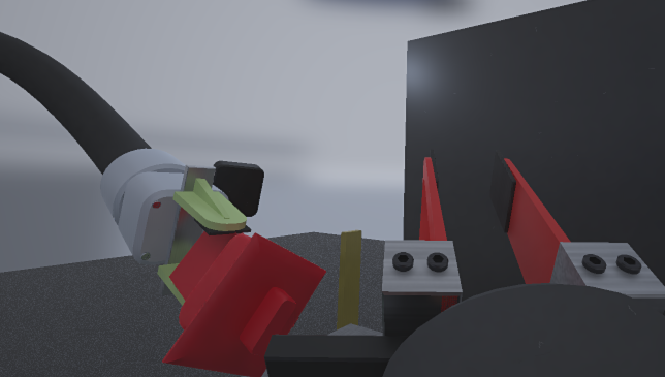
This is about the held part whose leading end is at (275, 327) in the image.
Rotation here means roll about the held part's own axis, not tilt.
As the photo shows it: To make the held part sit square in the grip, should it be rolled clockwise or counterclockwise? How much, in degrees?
counterclockwise, 29°
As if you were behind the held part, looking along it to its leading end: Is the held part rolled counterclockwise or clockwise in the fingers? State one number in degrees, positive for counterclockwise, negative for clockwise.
29
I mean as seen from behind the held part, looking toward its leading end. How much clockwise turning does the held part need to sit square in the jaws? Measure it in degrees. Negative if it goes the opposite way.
29
